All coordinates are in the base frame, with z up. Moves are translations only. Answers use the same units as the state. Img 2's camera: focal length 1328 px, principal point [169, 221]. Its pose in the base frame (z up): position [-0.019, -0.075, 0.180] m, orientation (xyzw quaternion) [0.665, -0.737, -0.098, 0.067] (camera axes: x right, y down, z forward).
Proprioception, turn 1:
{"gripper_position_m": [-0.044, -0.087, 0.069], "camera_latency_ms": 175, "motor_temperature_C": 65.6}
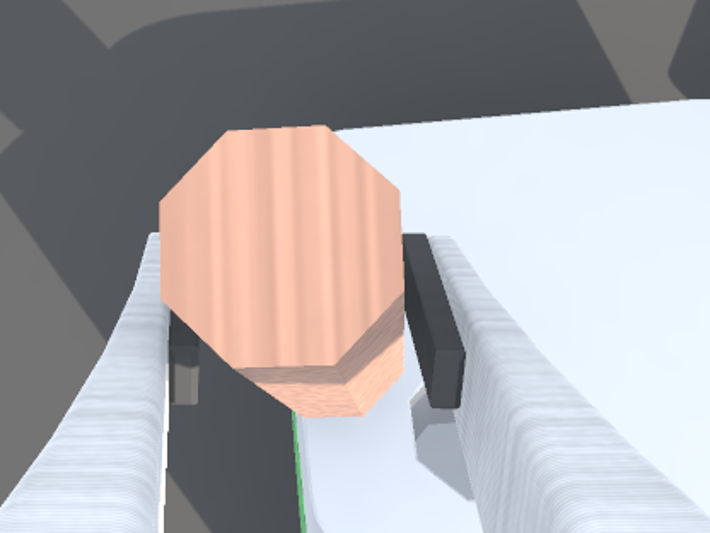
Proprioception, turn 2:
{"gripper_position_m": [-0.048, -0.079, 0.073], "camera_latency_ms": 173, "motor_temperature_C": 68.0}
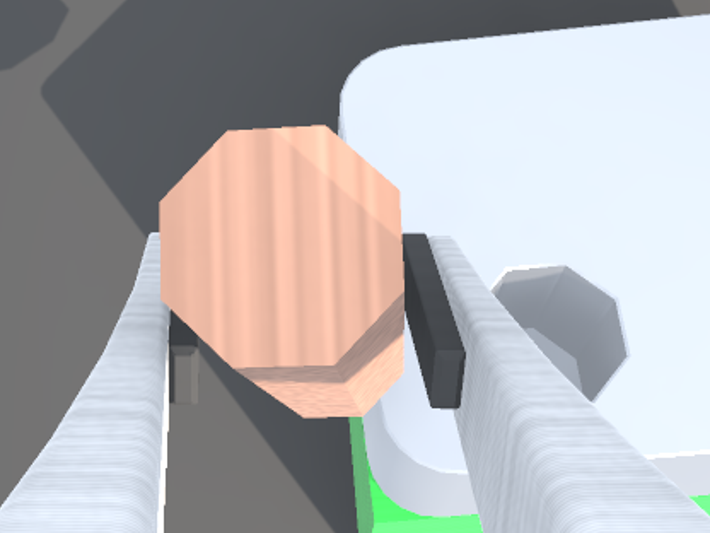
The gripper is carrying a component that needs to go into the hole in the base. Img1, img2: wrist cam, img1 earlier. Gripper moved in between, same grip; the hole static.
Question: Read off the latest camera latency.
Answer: 173 ms

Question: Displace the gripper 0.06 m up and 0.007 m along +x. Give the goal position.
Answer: [-0.041, -0.079, 0.133]
